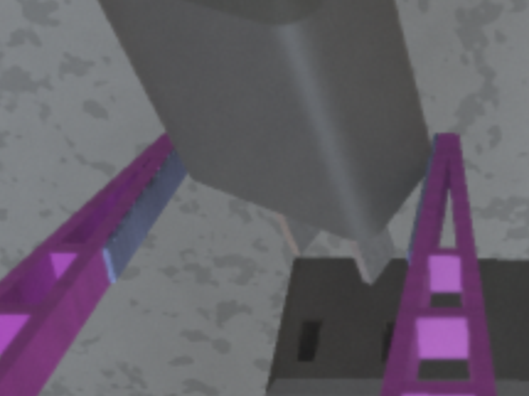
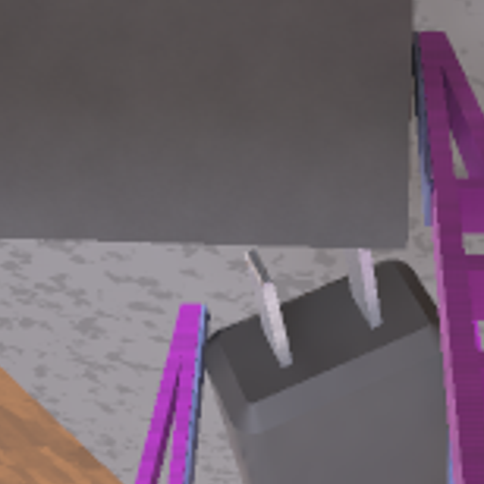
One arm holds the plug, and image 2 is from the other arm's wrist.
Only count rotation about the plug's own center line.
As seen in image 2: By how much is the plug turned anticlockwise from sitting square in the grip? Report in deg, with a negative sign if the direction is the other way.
27

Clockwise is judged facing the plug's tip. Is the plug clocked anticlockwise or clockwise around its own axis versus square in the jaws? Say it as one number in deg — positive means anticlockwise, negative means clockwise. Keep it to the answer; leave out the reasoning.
27

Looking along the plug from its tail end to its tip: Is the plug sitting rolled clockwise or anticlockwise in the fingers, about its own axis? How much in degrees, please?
Clockwise, 27 degrees

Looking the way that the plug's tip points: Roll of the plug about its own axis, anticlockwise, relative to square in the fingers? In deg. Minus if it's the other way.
-27

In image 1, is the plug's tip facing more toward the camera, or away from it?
Away
